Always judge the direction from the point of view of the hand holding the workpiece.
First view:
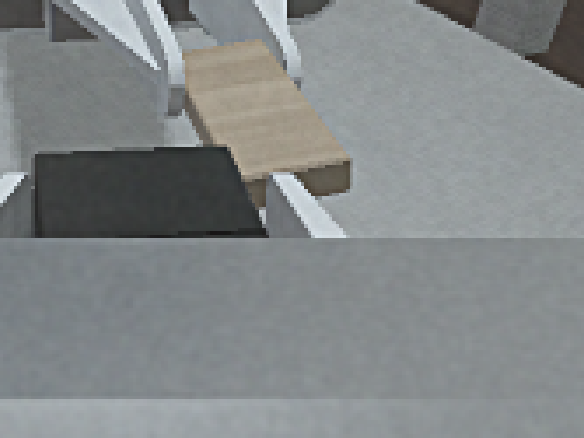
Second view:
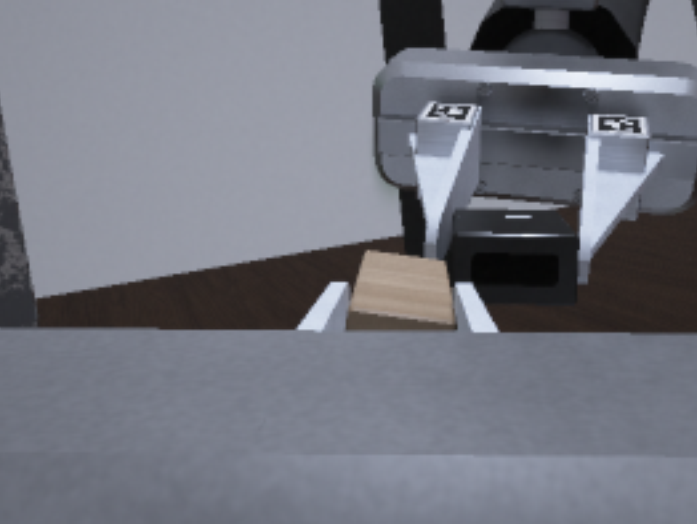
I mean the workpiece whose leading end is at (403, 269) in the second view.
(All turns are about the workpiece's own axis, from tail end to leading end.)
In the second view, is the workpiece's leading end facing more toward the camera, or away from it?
Away
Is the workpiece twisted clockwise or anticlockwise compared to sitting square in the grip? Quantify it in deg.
Clockwise, 7 degrees
